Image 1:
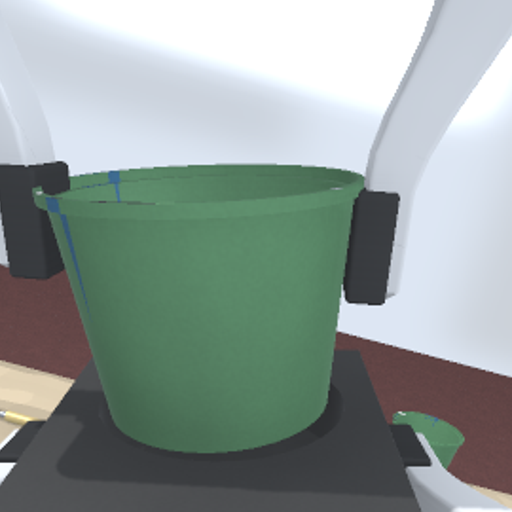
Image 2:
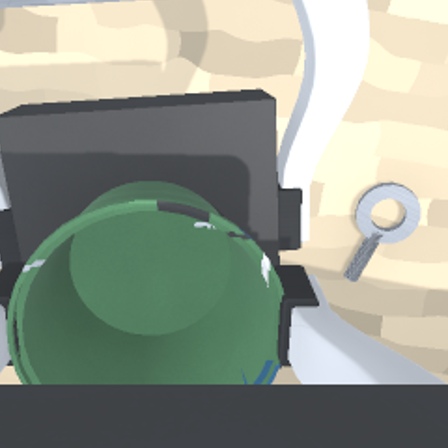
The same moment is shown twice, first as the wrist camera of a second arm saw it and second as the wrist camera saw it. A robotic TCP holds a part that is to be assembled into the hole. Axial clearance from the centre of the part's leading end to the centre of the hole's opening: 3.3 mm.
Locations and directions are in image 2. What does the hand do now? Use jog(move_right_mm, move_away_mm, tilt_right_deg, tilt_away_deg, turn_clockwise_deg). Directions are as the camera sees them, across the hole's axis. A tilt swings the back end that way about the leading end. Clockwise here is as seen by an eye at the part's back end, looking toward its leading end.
jog(1.1, 6.2, -2, 1, 0)
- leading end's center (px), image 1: (220, 397)
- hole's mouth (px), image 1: (224, 398)
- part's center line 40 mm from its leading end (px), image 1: (203, 188)
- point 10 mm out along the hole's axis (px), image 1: (222, 355)
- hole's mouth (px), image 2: (153, 279)
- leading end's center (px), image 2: (151, 262)
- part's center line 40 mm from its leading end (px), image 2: (151, 332)
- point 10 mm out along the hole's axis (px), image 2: (152, 294)
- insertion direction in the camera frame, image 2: [-0.07, -0.37, 0.93]
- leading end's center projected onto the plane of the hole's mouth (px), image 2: (152, 258)
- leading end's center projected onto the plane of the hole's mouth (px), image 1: (221, 411)

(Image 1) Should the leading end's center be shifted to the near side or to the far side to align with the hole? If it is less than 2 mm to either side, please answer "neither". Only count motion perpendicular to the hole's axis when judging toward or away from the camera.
far side

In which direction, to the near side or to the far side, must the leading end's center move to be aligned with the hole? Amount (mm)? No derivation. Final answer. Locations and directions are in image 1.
far side, 6.2 mm

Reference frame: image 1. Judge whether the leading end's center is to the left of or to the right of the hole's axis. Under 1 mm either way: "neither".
neither
